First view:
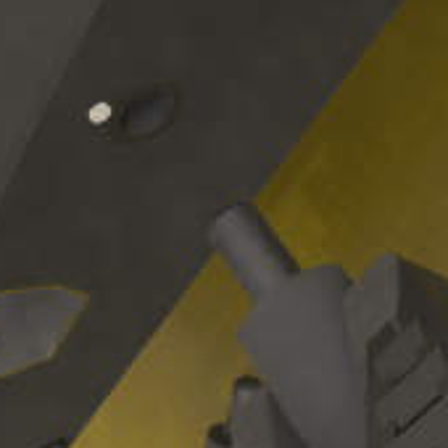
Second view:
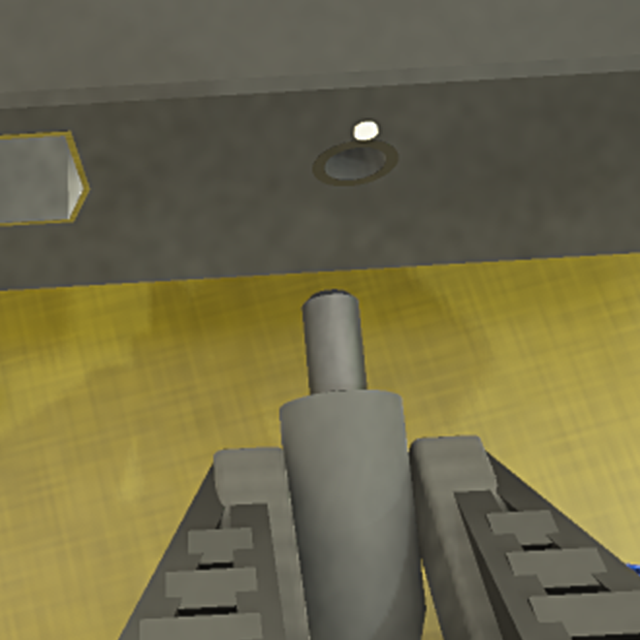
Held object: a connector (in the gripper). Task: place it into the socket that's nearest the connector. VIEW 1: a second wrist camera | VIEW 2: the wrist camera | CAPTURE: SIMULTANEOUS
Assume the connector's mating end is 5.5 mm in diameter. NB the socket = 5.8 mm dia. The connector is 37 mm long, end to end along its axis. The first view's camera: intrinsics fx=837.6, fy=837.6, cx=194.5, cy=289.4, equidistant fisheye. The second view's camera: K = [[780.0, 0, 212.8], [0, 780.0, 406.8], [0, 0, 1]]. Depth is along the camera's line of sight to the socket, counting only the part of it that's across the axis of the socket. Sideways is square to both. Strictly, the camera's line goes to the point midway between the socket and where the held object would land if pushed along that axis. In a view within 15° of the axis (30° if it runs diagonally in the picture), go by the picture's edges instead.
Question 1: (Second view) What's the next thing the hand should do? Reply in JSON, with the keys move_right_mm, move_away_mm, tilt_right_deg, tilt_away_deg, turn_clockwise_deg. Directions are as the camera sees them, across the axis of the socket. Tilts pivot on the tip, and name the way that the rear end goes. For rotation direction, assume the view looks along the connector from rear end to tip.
{"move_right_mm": 3.8, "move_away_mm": -4.4, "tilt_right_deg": 0, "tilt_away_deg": 0, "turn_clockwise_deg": 0}
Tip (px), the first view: (228, 217)
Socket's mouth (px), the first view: (146, 113)
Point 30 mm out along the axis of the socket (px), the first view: (322, 362)
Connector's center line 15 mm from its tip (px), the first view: (315, 340)
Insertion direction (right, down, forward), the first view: [-0.50, -0.76, 0.42]
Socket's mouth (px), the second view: (355, 163)
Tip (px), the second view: (329, 296)
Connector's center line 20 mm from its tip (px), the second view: (349, 500)
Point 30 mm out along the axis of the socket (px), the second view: (389, 476)
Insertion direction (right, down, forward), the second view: [-0.06, -0.97, 0.24]
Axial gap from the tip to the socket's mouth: 11 mm
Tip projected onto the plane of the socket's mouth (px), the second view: (318, 192)
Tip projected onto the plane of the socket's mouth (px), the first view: (170, 137)

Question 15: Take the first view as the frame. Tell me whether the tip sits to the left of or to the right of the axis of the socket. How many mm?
Right, 1 mm
